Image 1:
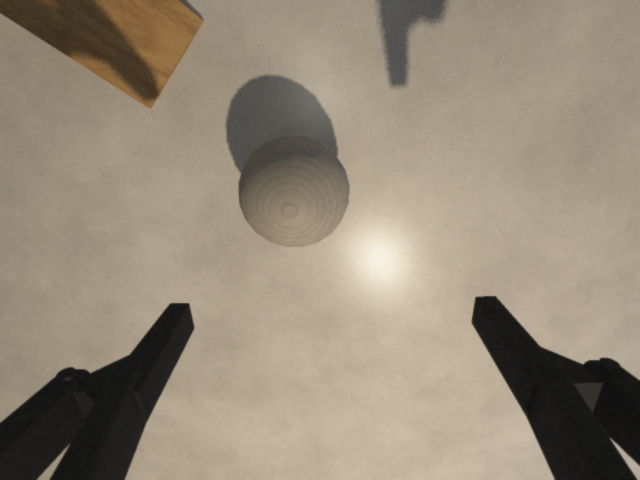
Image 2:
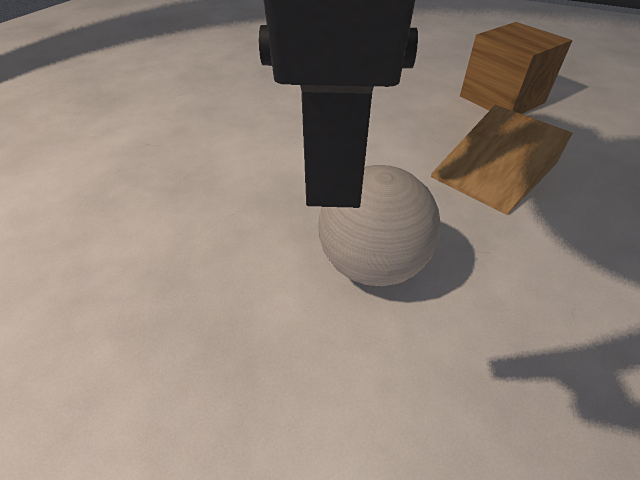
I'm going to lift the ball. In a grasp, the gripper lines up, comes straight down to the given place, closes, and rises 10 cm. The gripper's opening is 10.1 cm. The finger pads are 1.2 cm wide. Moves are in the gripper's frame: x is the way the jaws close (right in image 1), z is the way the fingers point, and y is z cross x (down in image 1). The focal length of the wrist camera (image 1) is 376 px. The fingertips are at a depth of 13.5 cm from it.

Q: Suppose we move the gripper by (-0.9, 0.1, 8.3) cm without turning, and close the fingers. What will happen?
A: A finger catches its edge, and pushes it aside.
